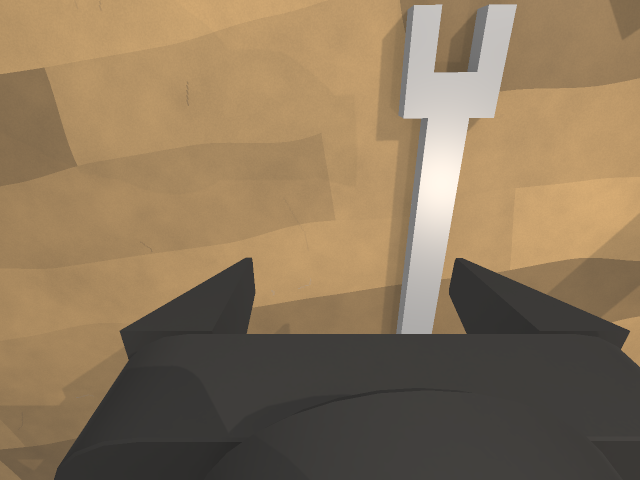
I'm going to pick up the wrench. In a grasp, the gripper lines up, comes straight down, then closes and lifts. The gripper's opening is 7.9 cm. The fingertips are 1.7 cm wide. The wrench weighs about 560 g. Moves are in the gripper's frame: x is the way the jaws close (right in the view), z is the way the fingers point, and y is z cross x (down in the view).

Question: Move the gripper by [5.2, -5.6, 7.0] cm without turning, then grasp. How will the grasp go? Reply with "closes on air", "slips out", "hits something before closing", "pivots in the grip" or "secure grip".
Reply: pivots in the grip
